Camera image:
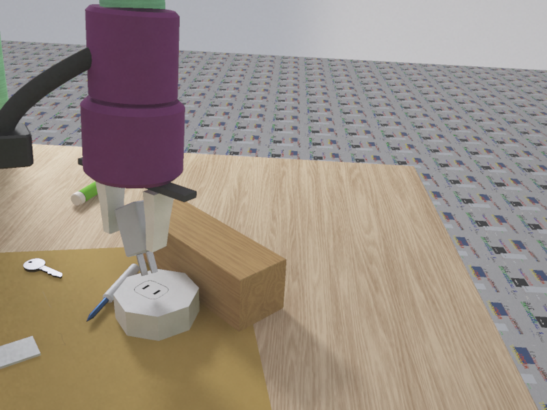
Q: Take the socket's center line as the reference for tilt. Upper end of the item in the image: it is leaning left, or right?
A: left
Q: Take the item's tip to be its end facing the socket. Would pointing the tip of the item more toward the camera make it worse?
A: Yes
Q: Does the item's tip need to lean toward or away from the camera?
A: It needs to lean away from the camera.
